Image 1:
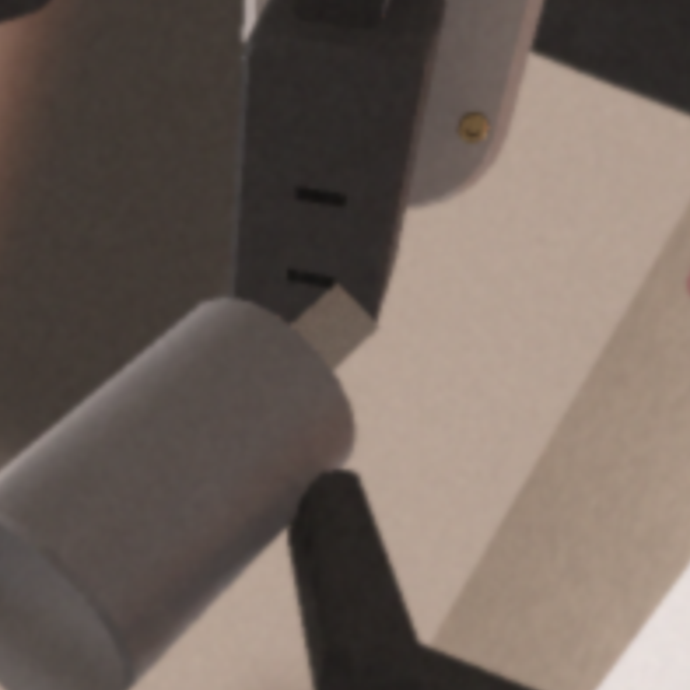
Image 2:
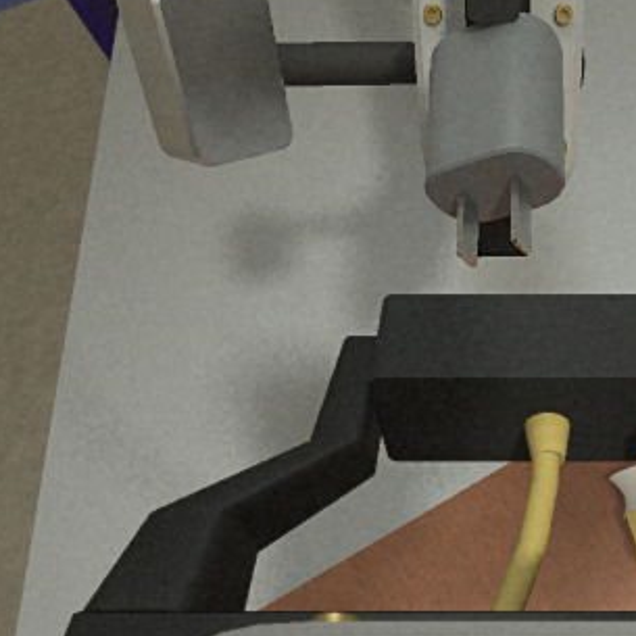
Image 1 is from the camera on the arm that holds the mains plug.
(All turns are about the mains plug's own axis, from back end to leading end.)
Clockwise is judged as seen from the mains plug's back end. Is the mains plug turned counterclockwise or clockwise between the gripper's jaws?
clockwise
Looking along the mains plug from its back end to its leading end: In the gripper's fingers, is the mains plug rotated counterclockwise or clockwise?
clockwise
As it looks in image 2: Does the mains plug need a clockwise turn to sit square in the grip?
yes
